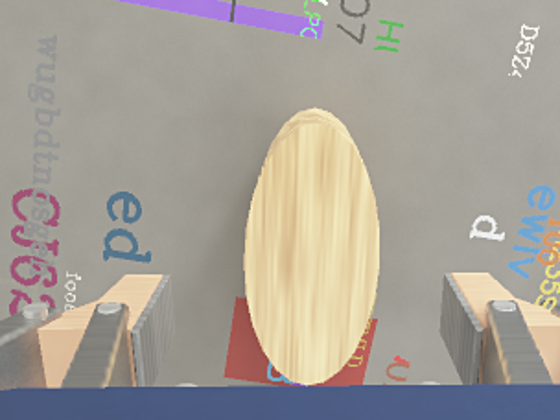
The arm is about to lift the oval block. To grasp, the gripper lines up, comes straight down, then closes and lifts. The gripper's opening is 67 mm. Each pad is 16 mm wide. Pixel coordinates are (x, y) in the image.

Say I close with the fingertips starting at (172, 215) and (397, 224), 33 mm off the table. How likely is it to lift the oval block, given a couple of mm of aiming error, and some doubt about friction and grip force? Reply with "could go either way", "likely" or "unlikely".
likely
